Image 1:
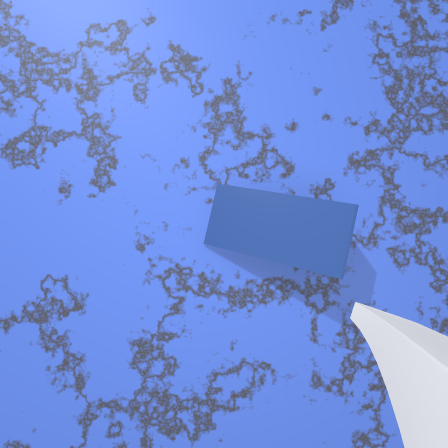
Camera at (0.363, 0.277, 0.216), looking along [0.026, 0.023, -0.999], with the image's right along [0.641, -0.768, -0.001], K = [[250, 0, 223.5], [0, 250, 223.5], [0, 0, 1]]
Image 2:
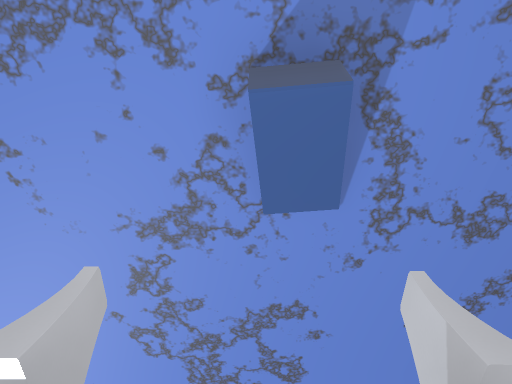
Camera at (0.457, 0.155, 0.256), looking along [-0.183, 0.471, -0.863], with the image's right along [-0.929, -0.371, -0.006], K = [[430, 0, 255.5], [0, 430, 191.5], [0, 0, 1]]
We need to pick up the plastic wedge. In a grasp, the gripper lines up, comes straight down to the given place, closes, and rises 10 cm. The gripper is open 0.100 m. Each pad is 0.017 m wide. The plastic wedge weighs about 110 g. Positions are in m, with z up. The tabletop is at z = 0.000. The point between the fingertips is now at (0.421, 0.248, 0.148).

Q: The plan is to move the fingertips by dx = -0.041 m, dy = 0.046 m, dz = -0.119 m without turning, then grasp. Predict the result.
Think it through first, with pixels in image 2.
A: Open fingertips: (211, 224) and (367, 226)
Their height above the table: 0.029 m
Way in: clear.
Between the pads: nothing. They close 0.019 m short of it.
Answer: The fingers miss it, and close on air.

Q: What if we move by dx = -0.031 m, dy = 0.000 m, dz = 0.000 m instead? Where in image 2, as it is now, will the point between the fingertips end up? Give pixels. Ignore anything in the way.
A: (337, 312)

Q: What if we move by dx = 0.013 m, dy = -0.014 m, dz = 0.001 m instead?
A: (229, 247)

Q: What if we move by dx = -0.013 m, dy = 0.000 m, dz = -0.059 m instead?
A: (281, 205)

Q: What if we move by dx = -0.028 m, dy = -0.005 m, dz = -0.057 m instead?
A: (317, 210)
